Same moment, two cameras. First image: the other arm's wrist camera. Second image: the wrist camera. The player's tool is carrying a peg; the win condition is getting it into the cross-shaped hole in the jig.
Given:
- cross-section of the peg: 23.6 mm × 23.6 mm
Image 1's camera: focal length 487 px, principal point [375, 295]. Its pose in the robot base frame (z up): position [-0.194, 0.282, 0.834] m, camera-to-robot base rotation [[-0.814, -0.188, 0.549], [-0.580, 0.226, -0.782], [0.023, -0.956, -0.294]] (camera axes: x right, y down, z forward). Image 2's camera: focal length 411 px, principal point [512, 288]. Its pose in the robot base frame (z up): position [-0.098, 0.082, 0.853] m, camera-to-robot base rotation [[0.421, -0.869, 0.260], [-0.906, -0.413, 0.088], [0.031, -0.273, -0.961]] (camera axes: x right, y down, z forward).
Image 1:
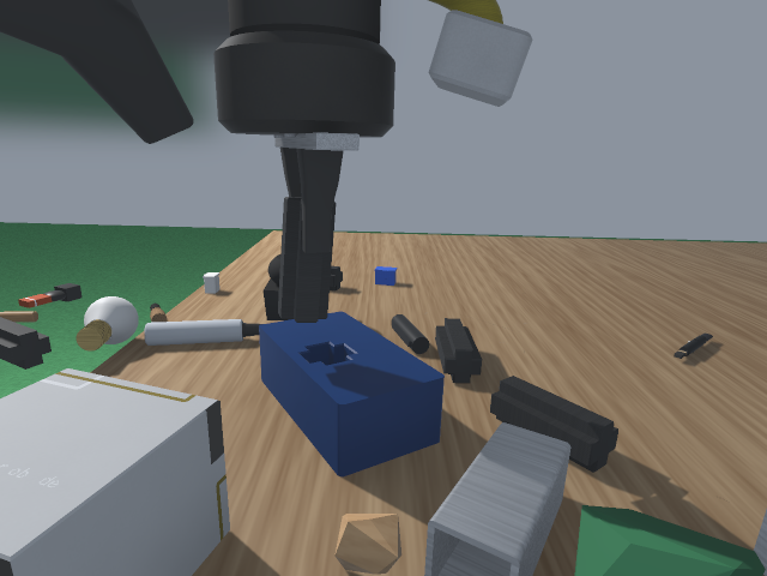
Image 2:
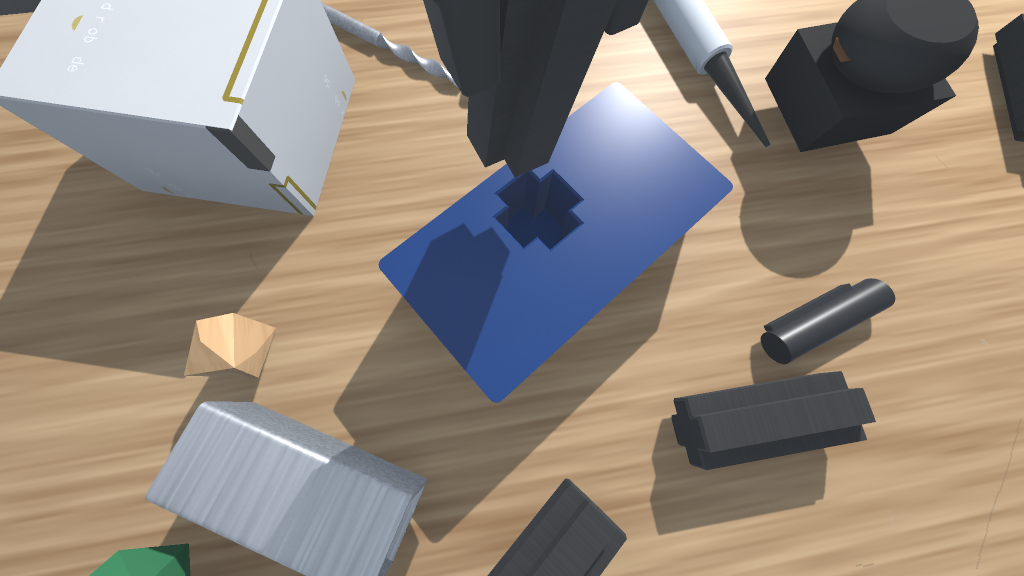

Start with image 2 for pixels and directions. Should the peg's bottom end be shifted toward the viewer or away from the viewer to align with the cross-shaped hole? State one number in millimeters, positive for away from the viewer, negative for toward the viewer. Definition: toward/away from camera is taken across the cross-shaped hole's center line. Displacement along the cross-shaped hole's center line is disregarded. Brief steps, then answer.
Image 2: bottom at [511, 137], cross-shaped hole at [538, 208]
Image 1: bottom at [302, 316], cross-shaped hole at [327, 352]
Let g be the gap along the axis, d the offset away from image 2's camera, and s the offset to the right in image 2
s ≈ -11.0 mm
In image 2 it looks 18.2 mm out along the axis: 0.46 g + 0.89 d + 0.07 s = 18.2
In image 1 it looks 18.6 mm out along the axis: 0.92 g + 0.15 d + 0.37 s = 18.6
Solving: g = 23.1 mm, d = 9.4 mm
So: -9.4

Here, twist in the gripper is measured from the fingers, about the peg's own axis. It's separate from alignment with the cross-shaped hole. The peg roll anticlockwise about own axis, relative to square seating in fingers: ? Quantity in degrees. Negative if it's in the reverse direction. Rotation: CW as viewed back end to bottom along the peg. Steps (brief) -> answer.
Across its bottom, its midline runs from [478, 151] to [543, 124]
Square in the fingers, that would run from [478, 151] to [543, 124]
So it's rolled about 0°
So: 0

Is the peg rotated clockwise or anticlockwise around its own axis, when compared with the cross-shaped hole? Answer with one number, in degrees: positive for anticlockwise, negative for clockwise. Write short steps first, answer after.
Across its bottom, its midline runs from [478, 151] to [543, 124]
Matched to the cross-shaped hole, that would run from [483, 158] to [539, 118]
So it's rolled about 13° clockwise
So: -13

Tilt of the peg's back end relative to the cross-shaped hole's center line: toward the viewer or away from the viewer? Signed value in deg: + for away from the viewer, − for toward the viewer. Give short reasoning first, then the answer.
Bottom at [511, 137]
30 mm back along its center line: [529, 60]
If it were straight, that would be at [515, 53]
The difference has a component of 4.5 px toward the viewer
At about 3.65 px/mm, that's 4.5 / 3.65 = 1.2 mm
Its back end leans asin(1.2 / 30) = 2° that way, so its bottom points away from the viewer
So: -2

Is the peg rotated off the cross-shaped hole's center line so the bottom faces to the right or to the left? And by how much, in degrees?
6 degrees left

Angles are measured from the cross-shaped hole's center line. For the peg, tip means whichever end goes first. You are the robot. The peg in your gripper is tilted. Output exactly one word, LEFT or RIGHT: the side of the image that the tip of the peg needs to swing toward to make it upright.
RIGHT
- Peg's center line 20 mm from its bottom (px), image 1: [304, 278]
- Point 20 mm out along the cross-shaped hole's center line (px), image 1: [327, 318]
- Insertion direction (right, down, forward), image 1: [-0.02, 0.96, 0.29]
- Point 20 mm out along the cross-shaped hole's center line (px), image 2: [545, 176]
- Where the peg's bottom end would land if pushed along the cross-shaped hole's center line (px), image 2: [509, 179]
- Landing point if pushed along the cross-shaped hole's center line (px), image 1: [303, 358]
